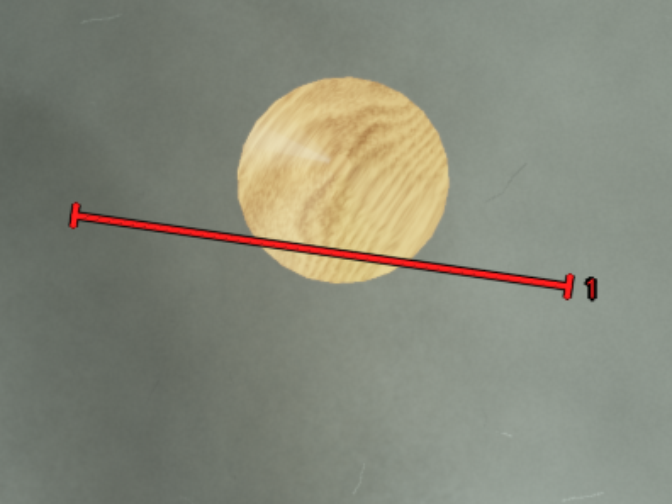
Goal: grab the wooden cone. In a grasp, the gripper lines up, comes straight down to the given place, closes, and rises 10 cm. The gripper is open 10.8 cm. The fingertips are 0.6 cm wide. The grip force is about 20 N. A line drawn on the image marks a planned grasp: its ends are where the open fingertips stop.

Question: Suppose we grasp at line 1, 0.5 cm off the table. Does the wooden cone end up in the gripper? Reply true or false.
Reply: false
